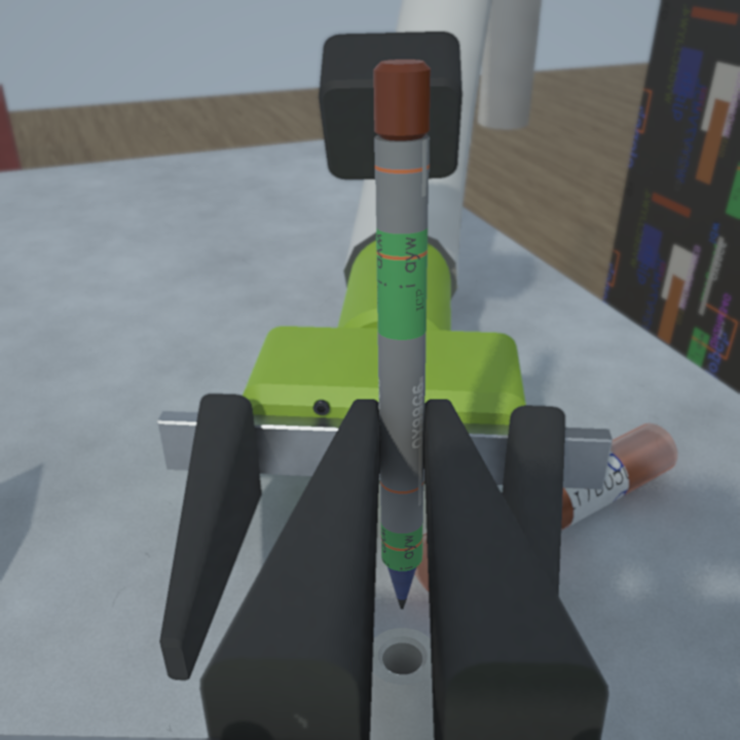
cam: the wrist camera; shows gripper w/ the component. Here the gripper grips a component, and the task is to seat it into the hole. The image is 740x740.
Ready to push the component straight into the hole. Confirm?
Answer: Yes. It's lined up and straight, so guide it straight in.

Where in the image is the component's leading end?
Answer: (401, 608)

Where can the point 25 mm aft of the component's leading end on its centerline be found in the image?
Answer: (401, 511)

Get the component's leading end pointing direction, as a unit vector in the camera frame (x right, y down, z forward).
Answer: [0.02, 0.89, 0.46]

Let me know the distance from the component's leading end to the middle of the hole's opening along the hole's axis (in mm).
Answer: 14 mm

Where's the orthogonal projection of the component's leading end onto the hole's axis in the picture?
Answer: (402, 608)

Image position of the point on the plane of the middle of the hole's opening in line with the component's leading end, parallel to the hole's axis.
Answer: (402, 654)

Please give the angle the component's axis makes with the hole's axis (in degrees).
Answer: 0°
